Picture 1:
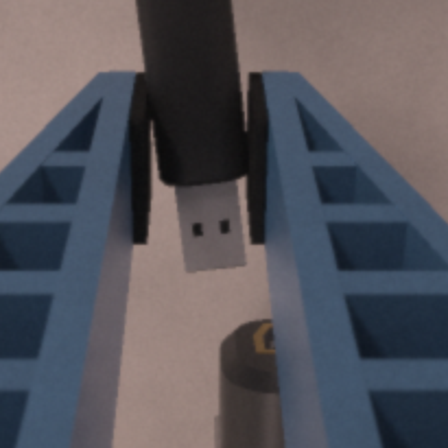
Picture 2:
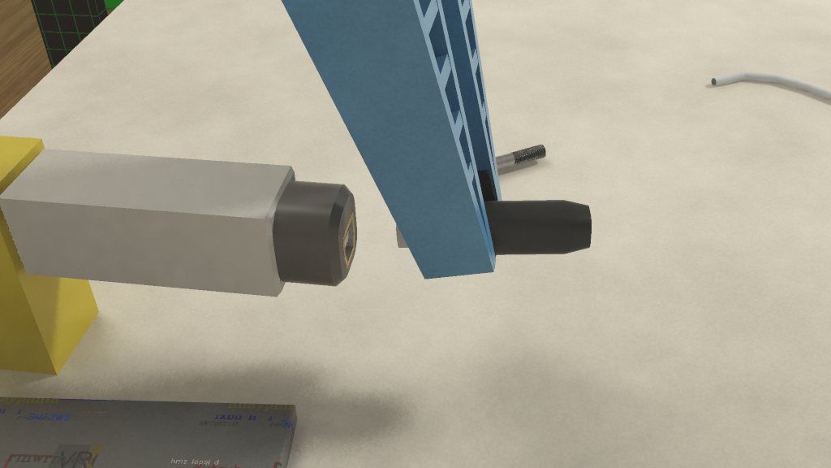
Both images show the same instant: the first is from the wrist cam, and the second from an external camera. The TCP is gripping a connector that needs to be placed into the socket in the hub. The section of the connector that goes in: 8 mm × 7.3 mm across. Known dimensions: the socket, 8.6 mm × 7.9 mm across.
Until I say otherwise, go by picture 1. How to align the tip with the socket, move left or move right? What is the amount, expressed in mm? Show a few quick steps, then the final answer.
Tip at (215, 260), socket at (295, 338)
Gap along the axis ≈ 9.7 mm
Pushed straight in, it lands at (215, 329)
Its miss has a component of 79.6 px left
Scale that way ≈ 7.5 px/mm
Offset = 79.6 / 7.5 = 10.6 mm
So: 10.6 mm right
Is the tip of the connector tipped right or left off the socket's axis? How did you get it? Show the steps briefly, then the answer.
Tip at (215, 260)
30 mm back along its center line: (188, 36)
If it were straight, that would be at (215, 34)
The difference has a component of 26.6 px left
At about 7.88 px/mm, that's 26.6 / 7.88 = 3.4 mm
Its back end leans asin(3.4 / 30) = 7° that way, so its tip points right
So: right
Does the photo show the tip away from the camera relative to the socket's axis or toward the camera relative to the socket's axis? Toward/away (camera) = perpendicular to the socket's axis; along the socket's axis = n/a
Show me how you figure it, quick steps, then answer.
Picture 1: tip at (215, 260), socket at (295, 338)
Picture 2: tip at (397, 229), socket at (349, 241)
Let g be the gap along the axis, d the offset away from picture 1's camera, and s the offset to the right in picture 1
s ≈ -10.6 mm
In picture 1 it looks 9.8 mm out along the axis: 0.93 g + 0.37 d + 0.02 s = 9.8
In picture 2 it looks -3.9 mm across the axis (down is positive): 0.83 d + 0.56 s = -3.9
Solving: g = 9.8 mm, d = 2.5 mm
So: away
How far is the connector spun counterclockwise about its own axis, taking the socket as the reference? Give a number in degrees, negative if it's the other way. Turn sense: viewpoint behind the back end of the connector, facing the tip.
-1
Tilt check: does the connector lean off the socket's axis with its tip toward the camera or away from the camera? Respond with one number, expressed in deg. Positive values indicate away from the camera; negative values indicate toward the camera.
2
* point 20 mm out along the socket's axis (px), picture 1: (297, 190)
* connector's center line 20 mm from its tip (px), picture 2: (478, 228)
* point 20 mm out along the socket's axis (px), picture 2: (432, 248)
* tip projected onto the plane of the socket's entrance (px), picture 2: (359, 226)
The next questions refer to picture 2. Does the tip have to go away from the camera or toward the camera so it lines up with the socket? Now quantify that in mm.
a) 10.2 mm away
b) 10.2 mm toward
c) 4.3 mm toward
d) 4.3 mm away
b
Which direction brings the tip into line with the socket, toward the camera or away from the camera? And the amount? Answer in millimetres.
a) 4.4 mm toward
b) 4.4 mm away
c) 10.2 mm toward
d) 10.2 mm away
c
